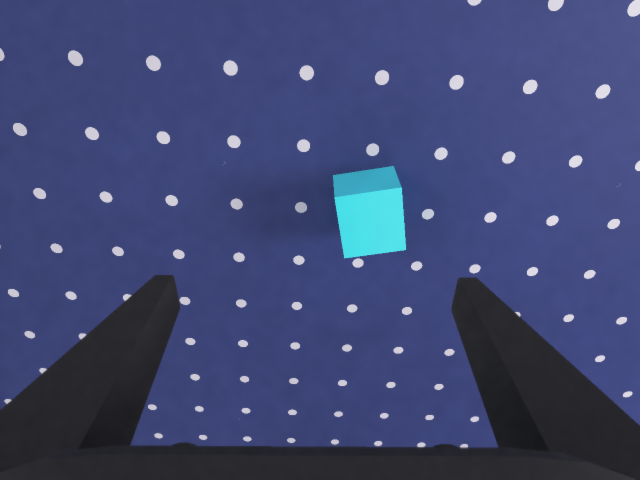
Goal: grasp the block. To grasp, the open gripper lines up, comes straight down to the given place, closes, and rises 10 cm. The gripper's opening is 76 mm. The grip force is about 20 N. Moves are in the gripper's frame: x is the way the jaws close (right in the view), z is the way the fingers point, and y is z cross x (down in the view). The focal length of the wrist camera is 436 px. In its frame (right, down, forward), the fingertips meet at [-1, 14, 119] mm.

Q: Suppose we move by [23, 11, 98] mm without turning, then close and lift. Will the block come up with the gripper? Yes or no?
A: Yes

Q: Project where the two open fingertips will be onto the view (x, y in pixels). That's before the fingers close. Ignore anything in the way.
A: [286, 180] and [445, 182]

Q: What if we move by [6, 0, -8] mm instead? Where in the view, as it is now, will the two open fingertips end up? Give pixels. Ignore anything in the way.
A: [191, 311] and [486, 314]

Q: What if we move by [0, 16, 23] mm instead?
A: [203, 286] and [428, 288]

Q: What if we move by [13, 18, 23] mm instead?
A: [243, 291] and [466, 293]

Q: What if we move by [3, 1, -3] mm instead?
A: [186, 301] and [467, 303]

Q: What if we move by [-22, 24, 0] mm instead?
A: [115, 352] and [367, 354]

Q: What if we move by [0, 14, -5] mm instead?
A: [179, 342] and [451, 344]

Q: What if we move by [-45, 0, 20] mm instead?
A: [48, 250] and [293, 252]
